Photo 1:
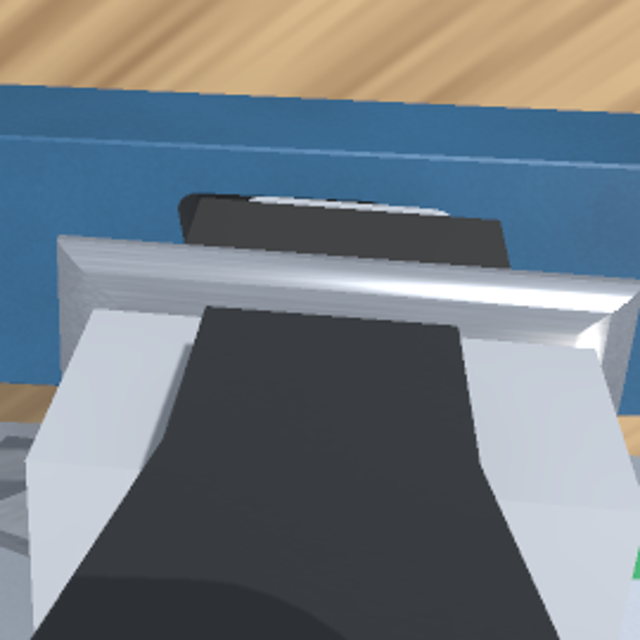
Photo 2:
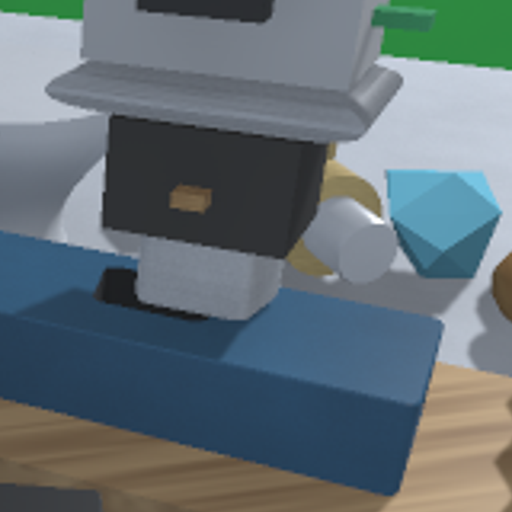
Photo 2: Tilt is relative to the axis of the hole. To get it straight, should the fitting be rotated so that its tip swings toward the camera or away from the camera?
Away from the camera
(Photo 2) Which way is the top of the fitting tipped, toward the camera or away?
away
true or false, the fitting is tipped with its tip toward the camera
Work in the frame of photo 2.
true
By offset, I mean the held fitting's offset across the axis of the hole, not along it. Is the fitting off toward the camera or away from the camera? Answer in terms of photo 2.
toward the camera
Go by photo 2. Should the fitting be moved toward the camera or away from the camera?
away from the camera
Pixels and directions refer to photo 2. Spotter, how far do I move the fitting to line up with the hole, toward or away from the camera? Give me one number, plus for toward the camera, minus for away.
-1 mm
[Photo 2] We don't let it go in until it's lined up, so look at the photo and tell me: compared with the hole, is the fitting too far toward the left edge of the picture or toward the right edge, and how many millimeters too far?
Toward the right edge, 9 mm
